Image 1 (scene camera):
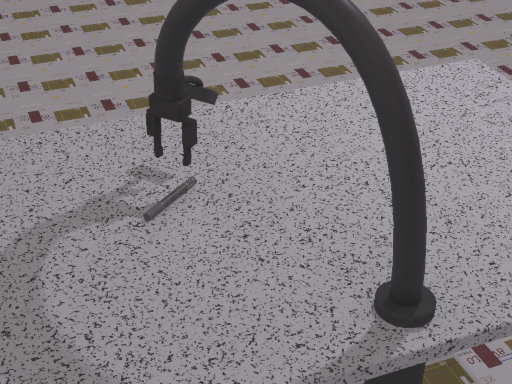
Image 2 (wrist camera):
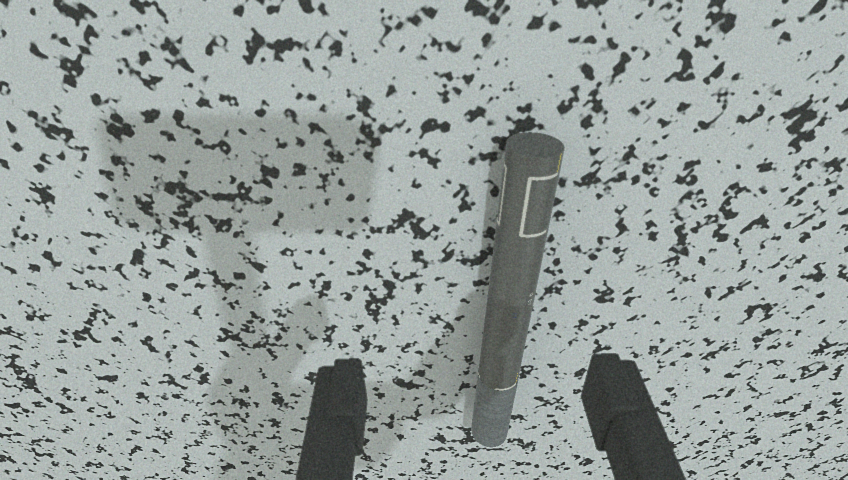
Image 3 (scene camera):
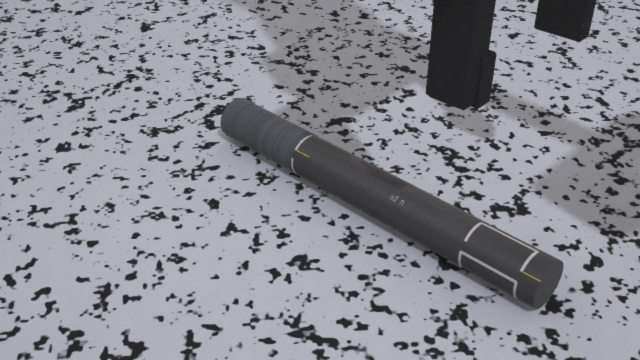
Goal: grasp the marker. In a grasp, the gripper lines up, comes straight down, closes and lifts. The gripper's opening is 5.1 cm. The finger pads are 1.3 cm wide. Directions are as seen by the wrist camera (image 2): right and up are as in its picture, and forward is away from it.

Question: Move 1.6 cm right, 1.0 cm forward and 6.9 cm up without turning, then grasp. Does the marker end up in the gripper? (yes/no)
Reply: no
